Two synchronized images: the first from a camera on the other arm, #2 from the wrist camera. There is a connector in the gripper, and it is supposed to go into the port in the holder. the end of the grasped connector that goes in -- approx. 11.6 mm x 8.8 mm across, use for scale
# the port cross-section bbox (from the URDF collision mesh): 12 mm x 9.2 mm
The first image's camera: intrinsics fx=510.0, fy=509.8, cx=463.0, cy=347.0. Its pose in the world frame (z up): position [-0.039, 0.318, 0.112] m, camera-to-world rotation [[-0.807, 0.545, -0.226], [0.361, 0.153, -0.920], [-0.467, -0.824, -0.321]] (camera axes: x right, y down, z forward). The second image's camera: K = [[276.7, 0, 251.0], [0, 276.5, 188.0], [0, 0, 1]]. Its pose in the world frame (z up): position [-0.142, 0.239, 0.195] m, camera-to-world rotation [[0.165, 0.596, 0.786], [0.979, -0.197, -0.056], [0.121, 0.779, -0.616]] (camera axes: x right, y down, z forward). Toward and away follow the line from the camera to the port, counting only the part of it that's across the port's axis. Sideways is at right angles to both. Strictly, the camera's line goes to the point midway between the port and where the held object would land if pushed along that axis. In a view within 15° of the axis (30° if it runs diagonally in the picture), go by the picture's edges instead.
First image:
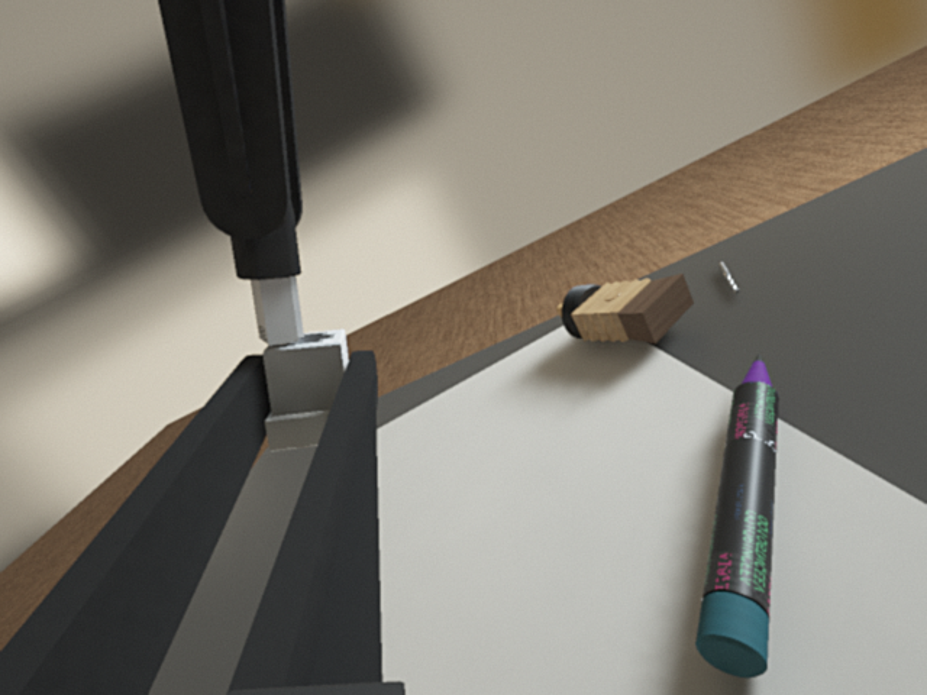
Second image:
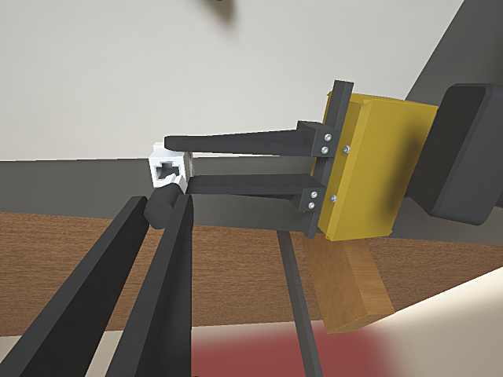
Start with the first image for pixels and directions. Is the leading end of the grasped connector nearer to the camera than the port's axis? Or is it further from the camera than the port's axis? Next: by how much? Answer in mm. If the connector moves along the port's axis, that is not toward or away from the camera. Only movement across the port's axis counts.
2 mm nearer
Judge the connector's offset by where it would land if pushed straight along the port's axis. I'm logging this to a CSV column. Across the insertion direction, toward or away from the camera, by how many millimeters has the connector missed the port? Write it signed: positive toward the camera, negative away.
2
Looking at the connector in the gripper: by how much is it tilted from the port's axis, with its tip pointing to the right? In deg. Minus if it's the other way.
0
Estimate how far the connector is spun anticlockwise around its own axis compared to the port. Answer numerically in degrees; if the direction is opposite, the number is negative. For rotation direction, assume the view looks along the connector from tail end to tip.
+21
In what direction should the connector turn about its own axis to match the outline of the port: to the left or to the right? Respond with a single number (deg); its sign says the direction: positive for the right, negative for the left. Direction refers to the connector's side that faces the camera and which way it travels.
-21
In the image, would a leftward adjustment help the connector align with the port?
No
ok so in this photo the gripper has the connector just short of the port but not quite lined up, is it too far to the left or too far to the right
too far to the left
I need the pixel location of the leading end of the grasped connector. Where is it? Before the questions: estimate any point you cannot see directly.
(278, 340)
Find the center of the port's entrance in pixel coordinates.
(306, 338)
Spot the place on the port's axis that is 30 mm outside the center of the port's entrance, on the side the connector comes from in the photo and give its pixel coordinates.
(290, 212)
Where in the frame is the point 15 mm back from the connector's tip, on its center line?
(269, 276)
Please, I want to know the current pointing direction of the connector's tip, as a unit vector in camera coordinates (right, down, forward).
[0.06, 0.97, 0.22]
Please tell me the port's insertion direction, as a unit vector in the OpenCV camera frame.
[0.06, 0.97, 0.22]
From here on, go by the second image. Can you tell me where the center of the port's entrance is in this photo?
(168, 172)
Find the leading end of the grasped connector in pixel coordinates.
(175, 183)
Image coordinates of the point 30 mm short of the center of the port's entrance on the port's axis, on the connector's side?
(154, 199)
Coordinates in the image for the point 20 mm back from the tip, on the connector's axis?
(168, 200)
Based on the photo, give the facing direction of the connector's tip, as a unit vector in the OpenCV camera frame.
[-0.07, -0.44, 0.90]
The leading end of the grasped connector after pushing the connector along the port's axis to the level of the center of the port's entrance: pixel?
(175, 182)
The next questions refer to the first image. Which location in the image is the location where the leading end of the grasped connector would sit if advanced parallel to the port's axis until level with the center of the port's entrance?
(278, 343)
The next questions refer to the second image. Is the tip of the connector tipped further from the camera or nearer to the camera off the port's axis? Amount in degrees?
0 degrees
